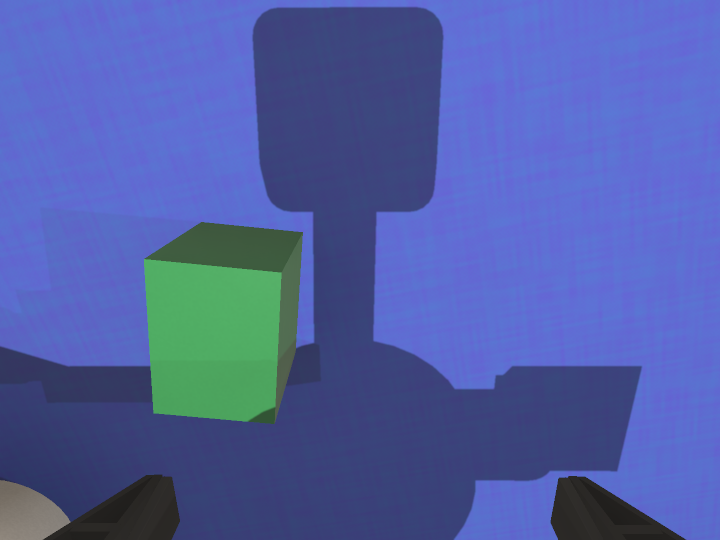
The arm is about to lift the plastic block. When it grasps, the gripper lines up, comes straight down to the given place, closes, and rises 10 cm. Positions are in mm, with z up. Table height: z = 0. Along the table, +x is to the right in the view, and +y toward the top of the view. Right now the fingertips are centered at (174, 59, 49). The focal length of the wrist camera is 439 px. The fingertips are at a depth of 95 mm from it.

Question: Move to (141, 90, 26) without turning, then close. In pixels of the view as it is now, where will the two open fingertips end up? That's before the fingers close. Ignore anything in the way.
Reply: (63, 321) and (396, 320)

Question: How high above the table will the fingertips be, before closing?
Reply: 26 mm

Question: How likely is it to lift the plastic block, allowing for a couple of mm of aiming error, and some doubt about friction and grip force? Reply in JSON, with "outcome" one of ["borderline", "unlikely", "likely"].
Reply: {"outcome": "likely"}
